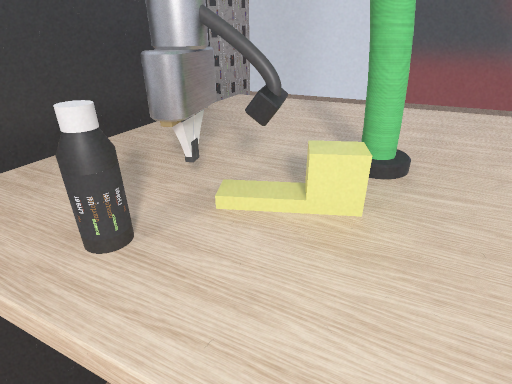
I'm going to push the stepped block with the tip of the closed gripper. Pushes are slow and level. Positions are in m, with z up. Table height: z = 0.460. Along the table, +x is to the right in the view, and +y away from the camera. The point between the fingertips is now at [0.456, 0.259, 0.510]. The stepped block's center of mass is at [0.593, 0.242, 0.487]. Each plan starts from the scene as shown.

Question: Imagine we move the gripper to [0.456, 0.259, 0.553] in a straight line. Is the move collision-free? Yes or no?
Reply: Yes

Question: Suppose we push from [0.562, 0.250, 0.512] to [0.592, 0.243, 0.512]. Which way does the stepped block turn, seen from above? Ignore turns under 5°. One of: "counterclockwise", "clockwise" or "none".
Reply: none

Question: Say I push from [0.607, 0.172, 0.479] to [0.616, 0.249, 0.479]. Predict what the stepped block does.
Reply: It slides, and turns counterclockwise by about 35° (seen from above).

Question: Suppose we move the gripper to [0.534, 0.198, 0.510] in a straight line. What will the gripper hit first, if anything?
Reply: Nothing

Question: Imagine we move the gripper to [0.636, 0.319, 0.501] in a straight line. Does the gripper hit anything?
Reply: No
